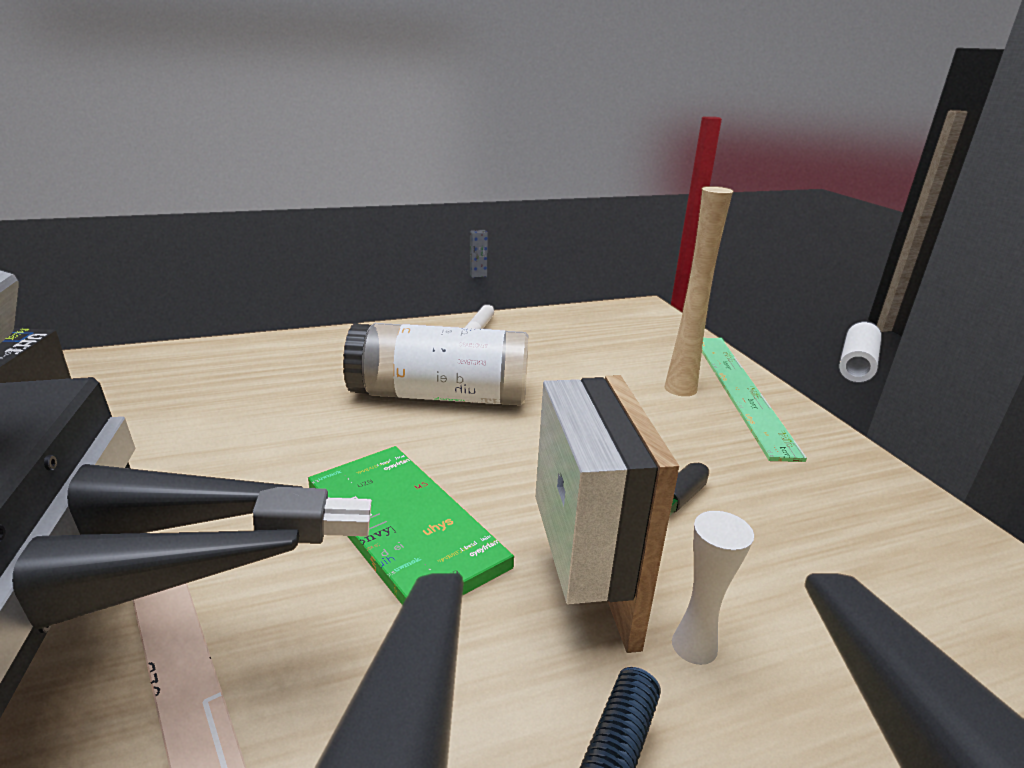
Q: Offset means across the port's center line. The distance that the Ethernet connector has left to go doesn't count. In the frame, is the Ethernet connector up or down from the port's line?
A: It's down from the line in the frame.
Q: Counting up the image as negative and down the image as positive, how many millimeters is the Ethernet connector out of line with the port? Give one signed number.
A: +5.7 mm
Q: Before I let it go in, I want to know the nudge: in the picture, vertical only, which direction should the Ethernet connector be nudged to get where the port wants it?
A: Up
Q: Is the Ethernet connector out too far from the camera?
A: No
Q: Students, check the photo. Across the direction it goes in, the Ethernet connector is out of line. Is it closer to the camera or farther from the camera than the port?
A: Closer
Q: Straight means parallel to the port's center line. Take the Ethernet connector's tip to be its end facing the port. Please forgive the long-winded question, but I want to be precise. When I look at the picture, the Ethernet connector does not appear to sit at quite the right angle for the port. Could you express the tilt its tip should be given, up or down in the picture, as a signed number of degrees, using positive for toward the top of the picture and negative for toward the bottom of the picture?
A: +6°
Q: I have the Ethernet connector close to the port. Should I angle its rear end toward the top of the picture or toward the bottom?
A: Bottom
